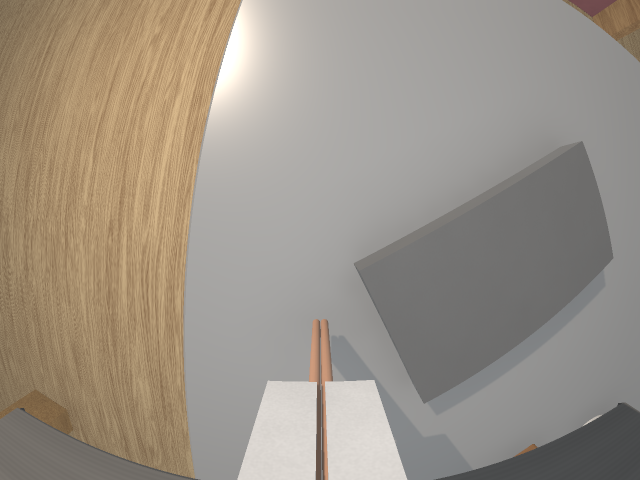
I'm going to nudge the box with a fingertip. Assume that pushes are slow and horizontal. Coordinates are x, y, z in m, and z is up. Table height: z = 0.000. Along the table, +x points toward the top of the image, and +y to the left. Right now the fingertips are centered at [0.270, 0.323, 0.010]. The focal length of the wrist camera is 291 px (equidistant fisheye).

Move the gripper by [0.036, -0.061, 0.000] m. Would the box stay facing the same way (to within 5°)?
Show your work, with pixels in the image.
The push goes from [320, 333] to [449, 256].
In the image, it goes mostly right.
The center of mass is at [515, 261].
The push's line passes above the center of mass.
Pushing right, above the center of mass, turns it clockwise.
Answer: No
